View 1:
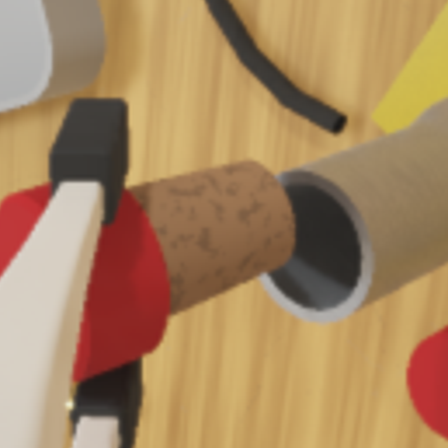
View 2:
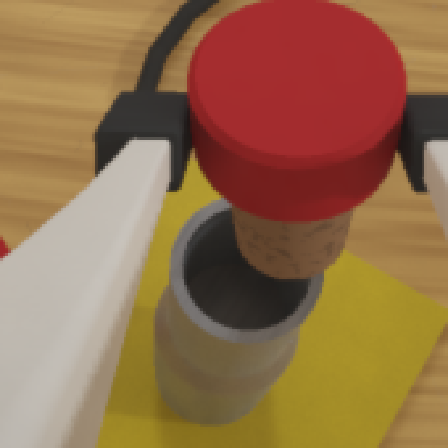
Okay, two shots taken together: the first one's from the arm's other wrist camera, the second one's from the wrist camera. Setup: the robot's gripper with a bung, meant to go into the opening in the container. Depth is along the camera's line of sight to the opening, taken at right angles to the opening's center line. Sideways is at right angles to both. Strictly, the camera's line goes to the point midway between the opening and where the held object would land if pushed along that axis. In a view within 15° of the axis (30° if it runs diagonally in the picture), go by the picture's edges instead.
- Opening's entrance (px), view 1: (307, 247)
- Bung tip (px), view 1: (259, 214)
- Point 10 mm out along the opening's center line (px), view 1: (265, 266)
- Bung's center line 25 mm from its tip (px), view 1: (109, 265)
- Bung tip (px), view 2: (291, 231)
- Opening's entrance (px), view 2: (247, 267)
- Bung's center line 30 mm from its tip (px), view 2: (296, 107)
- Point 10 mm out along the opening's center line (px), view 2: (253, 250)
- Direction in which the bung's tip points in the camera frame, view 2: [0.00, 0.69, 0.72]
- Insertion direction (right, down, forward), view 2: [-0.11, 0.50, 0.86]
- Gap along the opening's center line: 7 mm
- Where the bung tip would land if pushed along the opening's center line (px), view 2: (286, 243)
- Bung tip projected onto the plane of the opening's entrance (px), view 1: (288, 203)
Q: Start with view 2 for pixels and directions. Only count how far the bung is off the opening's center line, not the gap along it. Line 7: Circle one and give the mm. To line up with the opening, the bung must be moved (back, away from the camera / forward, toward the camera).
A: Forward, toward the camera, 6 mm
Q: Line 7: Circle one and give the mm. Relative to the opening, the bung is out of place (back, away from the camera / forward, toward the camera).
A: Back, away from the camera, 6 mm
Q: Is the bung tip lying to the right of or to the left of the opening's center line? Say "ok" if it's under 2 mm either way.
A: Right
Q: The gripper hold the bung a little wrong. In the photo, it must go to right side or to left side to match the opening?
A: Left side
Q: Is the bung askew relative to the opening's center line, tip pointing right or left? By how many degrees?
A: Right, 10 degrees
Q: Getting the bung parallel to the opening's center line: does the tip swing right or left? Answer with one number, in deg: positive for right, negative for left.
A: -10
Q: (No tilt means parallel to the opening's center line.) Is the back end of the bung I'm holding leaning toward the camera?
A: No.
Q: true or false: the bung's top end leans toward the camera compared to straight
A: false
